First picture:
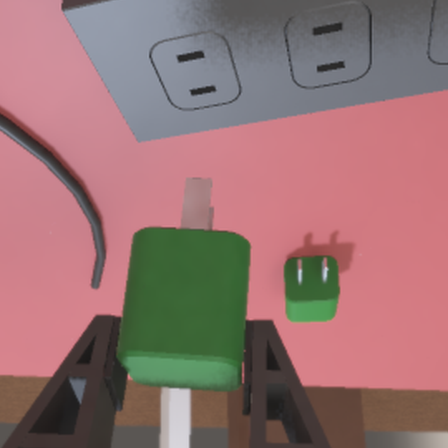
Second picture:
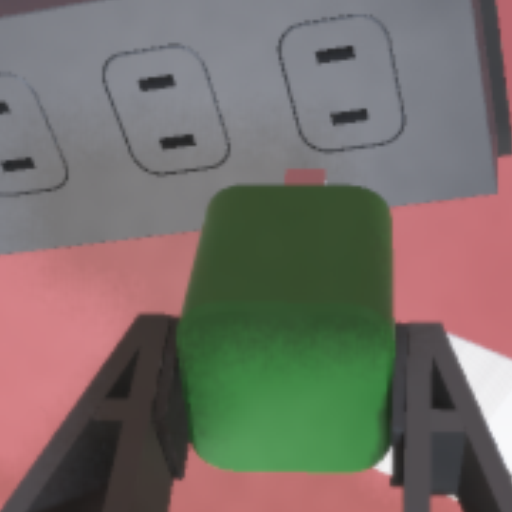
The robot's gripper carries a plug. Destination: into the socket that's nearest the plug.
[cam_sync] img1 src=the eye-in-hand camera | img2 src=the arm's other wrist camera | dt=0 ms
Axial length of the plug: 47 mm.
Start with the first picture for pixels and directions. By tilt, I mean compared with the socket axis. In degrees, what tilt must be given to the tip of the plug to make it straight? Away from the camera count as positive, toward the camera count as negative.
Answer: +2°

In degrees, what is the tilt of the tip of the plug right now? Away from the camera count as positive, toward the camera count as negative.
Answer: -2°

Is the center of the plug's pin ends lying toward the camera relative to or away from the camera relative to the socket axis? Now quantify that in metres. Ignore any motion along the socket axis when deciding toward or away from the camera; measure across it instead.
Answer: 0.0024 m toward

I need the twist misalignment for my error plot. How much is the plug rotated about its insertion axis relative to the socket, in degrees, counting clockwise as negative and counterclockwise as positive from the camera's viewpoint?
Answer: -12°

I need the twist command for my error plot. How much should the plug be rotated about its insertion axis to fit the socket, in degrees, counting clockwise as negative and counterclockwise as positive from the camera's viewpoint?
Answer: 12°
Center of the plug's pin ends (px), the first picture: [200, 193]
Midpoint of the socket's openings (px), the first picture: [197, 74]
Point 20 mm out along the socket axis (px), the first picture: [197, 135]
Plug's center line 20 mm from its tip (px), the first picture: [193, 266]
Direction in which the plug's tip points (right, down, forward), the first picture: [0.08, -0.95, 0.29]
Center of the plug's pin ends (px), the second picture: [307, 207]
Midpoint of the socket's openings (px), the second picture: [342, 86]
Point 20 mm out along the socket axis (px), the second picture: [329, 137]
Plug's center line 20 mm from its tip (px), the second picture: [299, 277]
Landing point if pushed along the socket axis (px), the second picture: [336, 97]
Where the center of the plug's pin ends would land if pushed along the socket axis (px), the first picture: [200, 67]
